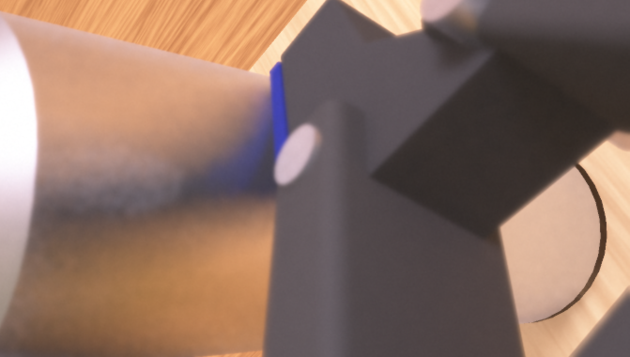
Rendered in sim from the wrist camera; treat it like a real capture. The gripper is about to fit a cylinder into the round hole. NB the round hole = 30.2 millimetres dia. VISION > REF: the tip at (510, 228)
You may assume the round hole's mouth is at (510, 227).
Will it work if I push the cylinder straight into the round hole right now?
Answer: Yes. It's lined up and straight, so slide it straight in.
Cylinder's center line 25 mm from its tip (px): (422, 222)
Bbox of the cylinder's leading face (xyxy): [440, 150, 591, 309]
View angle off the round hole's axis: 27.8°
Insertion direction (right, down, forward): [0.75, 0.12, 0.65]
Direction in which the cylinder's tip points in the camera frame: [0.74, 0.12, 0.66]

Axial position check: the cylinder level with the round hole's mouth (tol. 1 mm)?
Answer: Yes
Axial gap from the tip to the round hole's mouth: 0.2 mm
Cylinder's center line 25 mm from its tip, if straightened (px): (421, 222)
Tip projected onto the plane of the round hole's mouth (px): (510, 228)
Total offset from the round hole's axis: 0.2 mm
